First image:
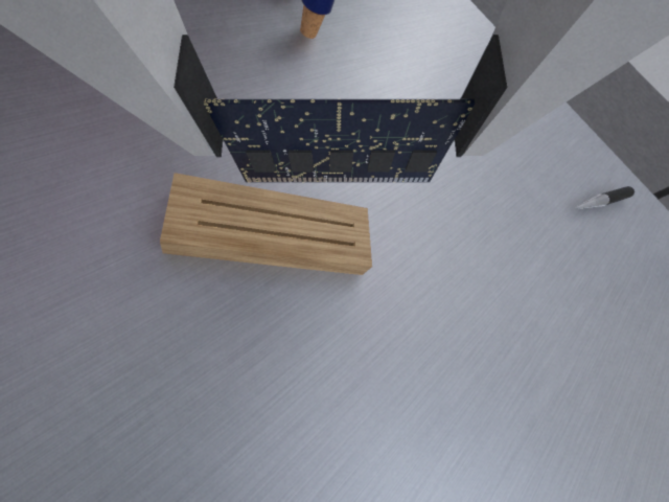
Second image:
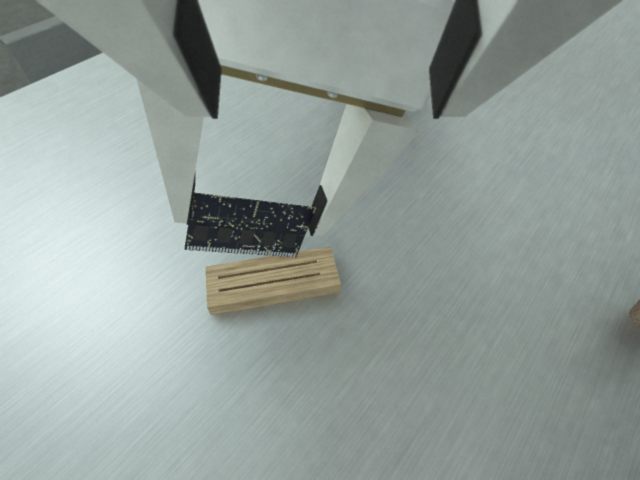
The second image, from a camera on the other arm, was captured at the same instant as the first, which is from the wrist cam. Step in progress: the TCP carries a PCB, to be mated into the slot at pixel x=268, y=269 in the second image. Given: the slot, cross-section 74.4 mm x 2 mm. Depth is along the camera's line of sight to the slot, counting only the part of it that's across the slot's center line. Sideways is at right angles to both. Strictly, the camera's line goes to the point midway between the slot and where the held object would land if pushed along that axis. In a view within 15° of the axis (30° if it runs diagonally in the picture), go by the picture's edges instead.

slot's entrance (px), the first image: (282, 233)
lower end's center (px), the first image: (337, 180)
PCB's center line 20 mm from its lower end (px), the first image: (338, 152)
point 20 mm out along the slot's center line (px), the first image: (291, 212)
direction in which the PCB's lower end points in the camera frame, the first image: [0.00, 0.26, 0.96]
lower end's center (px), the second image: (243, 253)
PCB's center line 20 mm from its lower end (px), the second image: (249, 230)
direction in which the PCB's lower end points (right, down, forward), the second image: [-0.32, 0.72, 0.61]
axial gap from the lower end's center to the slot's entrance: 36.3 mm
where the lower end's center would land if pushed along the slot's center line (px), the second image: (250, 281)
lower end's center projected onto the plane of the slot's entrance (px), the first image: (312, 224)

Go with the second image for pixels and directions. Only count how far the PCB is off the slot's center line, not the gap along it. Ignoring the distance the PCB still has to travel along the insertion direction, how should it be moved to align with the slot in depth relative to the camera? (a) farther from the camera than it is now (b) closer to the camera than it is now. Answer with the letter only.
a

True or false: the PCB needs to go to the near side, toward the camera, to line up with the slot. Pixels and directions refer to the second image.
False

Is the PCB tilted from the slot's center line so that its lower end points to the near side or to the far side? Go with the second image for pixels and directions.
near side

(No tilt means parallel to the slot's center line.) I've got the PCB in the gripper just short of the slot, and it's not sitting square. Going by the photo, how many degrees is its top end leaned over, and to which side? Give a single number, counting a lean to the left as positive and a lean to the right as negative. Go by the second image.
-20°

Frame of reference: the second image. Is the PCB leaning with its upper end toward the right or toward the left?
Its upper end is leaning toward the right.

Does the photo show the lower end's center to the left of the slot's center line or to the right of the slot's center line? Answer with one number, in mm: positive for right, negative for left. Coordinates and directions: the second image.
-15.2

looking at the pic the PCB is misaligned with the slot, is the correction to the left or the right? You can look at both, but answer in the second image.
to the right

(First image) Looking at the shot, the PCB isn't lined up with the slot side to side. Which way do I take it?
Left

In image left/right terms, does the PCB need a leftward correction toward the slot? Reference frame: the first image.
Yes
